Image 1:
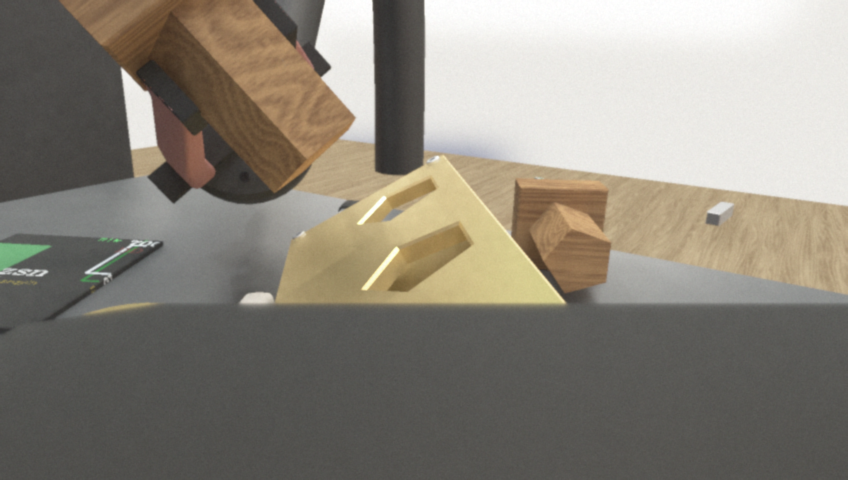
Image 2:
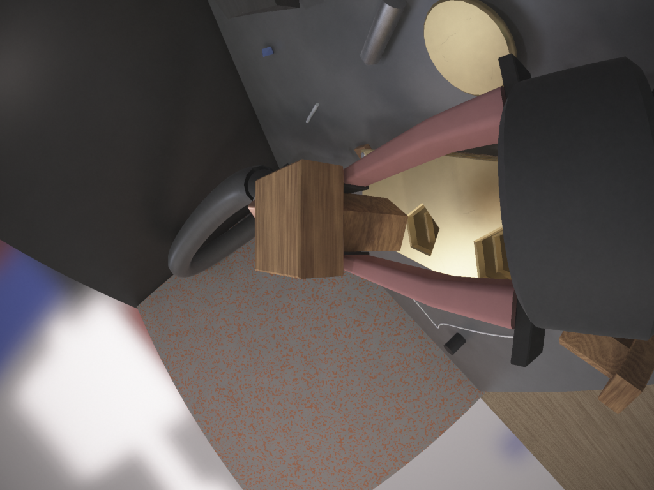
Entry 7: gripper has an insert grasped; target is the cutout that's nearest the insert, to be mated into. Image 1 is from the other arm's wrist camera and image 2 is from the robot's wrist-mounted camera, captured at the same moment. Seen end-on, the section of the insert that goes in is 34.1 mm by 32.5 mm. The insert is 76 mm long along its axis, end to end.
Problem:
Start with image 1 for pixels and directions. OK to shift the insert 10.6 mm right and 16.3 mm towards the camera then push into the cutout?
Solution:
No. Swing the insert's rear end 12° right and 11° towards the camera, pivoting on its leading end. Turn it 15° clockwise, as seen from its rear end. Then make that move, and guide it straight in.
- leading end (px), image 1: (317, 154)
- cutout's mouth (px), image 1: (419, 257)
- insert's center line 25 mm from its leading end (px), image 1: (261, 92)
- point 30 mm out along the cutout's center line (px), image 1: (370, 174)
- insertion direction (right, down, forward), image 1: [0.47, 0.82, 0.33]
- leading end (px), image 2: (387, 226)
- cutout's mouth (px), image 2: (421, 230)
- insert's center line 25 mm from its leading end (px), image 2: (356, 225)
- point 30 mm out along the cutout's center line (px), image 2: (387, 236)
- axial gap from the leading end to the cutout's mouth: 40.4 mm
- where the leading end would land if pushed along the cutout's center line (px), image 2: (435, 218)
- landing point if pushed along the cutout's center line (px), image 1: (382, 259)
